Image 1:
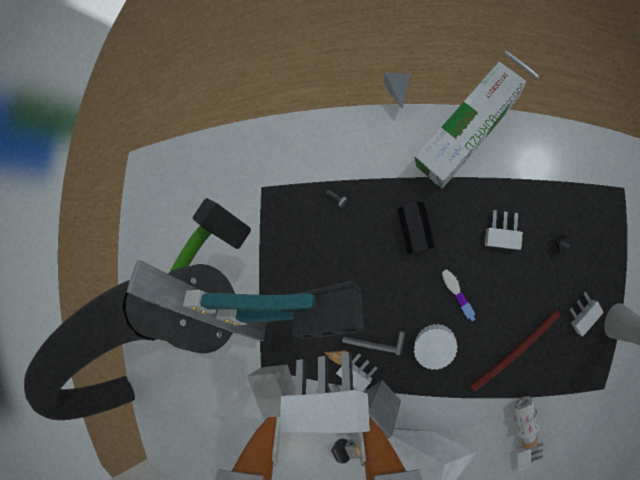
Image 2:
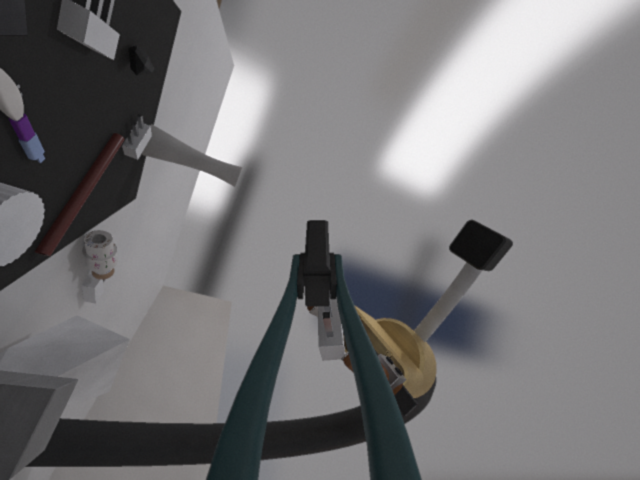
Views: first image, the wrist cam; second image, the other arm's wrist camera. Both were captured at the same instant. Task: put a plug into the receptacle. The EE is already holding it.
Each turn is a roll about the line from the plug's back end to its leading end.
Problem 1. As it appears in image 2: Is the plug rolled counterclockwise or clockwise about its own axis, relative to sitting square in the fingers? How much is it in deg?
Clockwise, 30 degrees
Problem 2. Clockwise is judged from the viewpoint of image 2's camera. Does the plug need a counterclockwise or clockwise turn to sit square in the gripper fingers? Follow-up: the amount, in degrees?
Counterclockwise, 30 degrees
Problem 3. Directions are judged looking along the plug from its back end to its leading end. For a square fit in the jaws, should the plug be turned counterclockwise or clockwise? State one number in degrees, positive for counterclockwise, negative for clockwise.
-30
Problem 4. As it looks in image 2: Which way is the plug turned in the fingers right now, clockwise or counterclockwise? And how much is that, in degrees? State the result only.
Clockwise, 30 degrees
